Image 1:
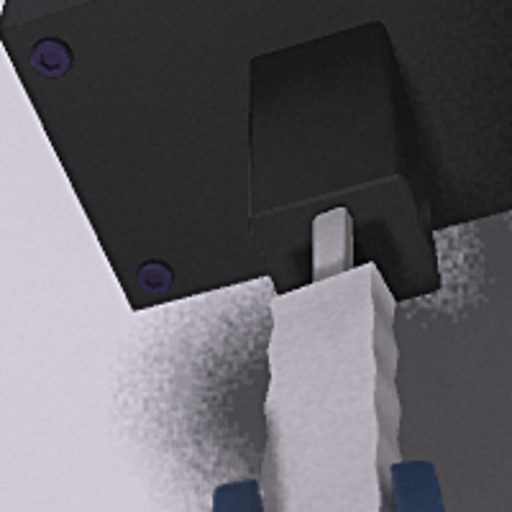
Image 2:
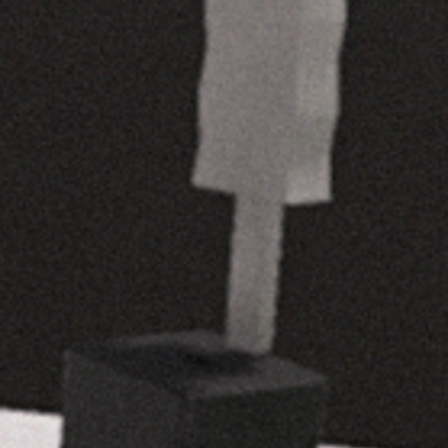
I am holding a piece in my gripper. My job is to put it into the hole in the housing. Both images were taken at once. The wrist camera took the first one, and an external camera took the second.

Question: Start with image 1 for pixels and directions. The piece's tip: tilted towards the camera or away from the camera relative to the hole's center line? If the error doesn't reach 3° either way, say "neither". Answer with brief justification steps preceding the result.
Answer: If it were straight, the piece would be seen about 35° from end-on
It's seen about 35° from end-on
Its rear end leans 35 - 35 = 0°
Answer: neither

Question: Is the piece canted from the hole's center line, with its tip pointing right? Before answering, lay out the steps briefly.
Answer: Tip at (333, 219)
30 mm back along its center line: (332, 403)
If it were straight, that would be at (345, 400)
The difference has a component of 13.2 px left
At about 10.62 px/mm, that's 13.2 / 10.62 = 1.2 mm
Its rear end leans asin(1.2 / 30) = 2° that way, so its tip points right
Answer: Yes

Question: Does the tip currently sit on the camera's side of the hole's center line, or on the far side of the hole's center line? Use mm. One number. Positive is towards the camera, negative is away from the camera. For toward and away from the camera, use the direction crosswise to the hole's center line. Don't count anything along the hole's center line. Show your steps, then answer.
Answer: Image 1: tip at (333, 219), hole at (346, 255)
Image 2: tip at (248, 347), hole at (197, 360)
Let g be the gap along the axis, d the offset away from image 1's camera, and s the offset to the right in image 1
s ≈ -1.1 mm
In image 1 it looks -4.1 mm out along the axis: 0.59 g + 0.81 d = -4.1
In image 2 it looks 1.6 mm out along the axis: 0.97 g - 0.11 d - 0.21 s = 1.6
Solving: g = 0.8 mm, d = -5.6 mm
Answer: 5.6

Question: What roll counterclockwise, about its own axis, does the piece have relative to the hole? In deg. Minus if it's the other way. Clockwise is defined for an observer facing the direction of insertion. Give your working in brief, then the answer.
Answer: Across its tip, its midline runs from (317, 225) to (349, 213)
Matched to the hole, that would run from (316, 223) to (350, 215)
So it's rolled about 8° counterclockwise
Answer: 8
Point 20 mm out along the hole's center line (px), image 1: (355, 371)
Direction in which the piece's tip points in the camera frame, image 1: [0.04, -0.60, 0.80]
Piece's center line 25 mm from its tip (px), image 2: (270, 72)
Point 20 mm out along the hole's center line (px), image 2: (219, 140)
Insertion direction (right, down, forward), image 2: [-0.09, 0.95, 0.31]
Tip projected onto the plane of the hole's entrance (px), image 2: (247, 355)
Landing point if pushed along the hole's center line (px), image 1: (333, 215)

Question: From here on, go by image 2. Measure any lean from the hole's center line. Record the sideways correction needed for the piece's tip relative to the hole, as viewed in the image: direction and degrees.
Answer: Left, 2°

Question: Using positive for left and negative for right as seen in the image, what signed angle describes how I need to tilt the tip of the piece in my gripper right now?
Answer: 2°
